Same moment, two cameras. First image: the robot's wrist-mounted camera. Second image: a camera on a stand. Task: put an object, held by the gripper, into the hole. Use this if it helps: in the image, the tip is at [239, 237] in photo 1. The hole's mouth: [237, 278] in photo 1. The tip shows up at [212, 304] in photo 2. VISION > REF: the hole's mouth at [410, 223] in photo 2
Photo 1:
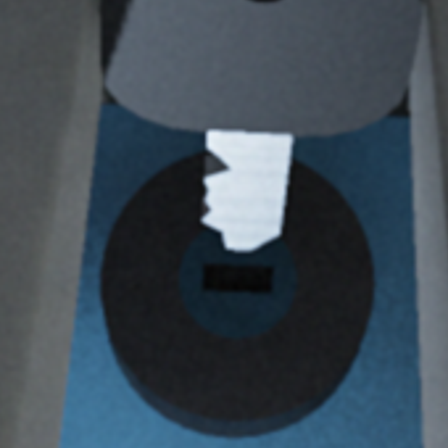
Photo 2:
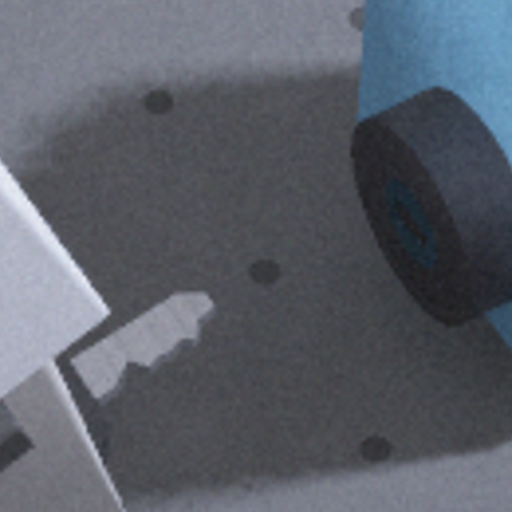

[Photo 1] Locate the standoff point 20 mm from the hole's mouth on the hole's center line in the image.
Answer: [241, 228]
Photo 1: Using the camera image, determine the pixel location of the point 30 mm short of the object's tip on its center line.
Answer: [257, 46]
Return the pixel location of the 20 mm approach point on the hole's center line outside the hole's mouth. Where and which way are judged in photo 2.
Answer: [283, 285]
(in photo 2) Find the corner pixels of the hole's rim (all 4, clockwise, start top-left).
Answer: [396, 196], [427, 237], [425, 251], [394, 209]
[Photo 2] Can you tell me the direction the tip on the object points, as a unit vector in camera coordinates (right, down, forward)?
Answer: [0.85, -0.53, 0.00]
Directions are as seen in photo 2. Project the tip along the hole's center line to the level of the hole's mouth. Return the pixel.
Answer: [413, 206]
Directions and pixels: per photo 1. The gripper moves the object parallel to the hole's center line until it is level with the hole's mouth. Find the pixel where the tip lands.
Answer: [233, 315]
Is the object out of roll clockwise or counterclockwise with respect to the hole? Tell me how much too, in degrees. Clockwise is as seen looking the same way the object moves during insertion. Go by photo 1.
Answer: 0°
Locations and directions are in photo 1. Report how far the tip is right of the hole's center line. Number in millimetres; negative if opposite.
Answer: 0
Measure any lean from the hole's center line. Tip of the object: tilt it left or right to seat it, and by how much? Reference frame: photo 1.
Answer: Right by 2°
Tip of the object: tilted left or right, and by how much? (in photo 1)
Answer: Left by 2°
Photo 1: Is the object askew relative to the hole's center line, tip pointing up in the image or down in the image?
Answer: down
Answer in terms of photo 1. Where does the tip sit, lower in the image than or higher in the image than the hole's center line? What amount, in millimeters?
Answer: lower, 4 mm
